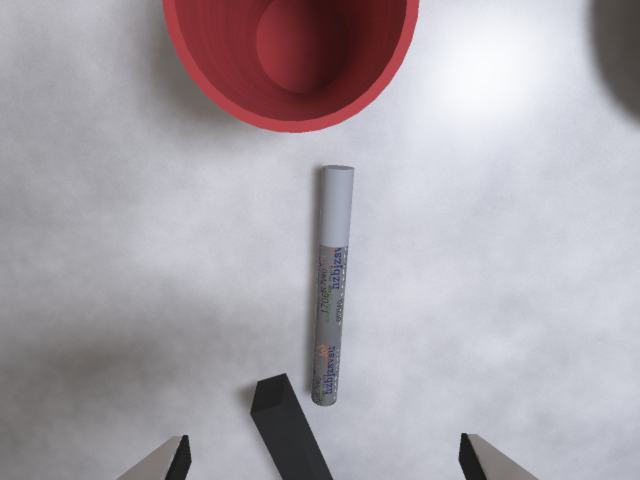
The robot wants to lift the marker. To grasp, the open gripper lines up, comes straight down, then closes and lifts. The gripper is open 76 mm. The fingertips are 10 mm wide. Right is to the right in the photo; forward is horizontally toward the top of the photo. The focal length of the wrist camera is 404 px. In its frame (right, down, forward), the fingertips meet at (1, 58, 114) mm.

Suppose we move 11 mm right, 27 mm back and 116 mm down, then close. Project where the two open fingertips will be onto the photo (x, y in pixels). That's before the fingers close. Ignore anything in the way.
(276, 323) and (408, 322)

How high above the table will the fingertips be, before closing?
7 mm

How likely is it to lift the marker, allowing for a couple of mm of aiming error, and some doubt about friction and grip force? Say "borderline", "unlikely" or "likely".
likely

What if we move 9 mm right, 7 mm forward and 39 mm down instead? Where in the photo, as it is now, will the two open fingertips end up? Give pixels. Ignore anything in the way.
(245, 348) and (451, 346)

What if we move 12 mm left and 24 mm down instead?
(176, 392) and (401, 390)

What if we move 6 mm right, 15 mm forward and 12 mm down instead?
(216, 376) and (470, 374)

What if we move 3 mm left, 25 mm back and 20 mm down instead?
(207, 459) and (425, 457)
